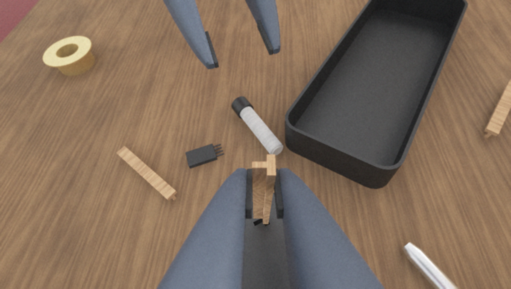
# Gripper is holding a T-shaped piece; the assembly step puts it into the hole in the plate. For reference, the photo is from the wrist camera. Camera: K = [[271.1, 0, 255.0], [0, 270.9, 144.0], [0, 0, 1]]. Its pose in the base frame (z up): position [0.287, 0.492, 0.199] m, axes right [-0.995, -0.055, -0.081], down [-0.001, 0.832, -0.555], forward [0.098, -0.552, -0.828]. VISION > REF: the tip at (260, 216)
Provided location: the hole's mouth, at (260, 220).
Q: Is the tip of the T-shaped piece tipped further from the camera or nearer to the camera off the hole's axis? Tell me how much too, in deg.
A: further, 4.0°
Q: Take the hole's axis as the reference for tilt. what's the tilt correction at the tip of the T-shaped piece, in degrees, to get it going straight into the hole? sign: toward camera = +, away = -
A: +4.0°
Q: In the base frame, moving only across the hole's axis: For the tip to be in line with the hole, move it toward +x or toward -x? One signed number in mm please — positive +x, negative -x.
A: 0.7
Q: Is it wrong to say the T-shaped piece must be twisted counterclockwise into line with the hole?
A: No
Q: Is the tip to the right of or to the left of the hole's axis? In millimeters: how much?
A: right, 0.7 mm
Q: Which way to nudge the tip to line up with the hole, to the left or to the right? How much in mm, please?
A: left, 0.7 mm
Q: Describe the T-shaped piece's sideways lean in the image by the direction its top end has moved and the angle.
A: Right, 4.0°
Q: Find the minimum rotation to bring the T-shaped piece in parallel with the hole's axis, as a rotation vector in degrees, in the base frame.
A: [3, 5, 0]
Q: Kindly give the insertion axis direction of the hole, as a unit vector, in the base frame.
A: [0.00, 0.00, -1.00]
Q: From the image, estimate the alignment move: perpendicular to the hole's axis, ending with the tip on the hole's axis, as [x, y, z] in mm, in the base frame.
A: [0.7, 0.3, 0.0]
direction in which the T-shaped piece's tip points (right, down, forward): [0.00, 0.51, 0.86]
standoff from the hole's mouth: 7.0 mm
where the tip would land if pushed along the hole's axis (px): (261, 220)
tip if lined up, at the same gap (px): (259, 217)
